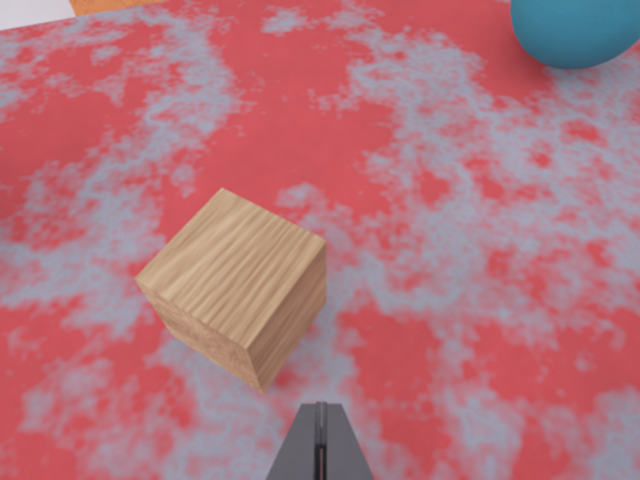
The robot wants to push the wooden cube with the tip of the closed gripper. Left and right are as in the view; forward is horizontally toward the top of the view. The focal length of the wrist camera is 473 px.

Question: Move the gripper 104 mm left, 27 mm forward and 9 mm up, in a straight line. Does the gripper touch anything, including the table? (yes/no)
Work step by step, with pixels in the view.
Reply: Path of the gripper's tip: (321, 420) to (7, 329)
Height above the table: 20 mm to 29 mm
Nothing is in the way.
Answer: no

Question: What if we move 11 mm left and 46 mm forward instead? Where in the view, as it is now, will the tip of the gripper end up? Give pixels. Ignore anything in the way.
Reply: (291, 291)
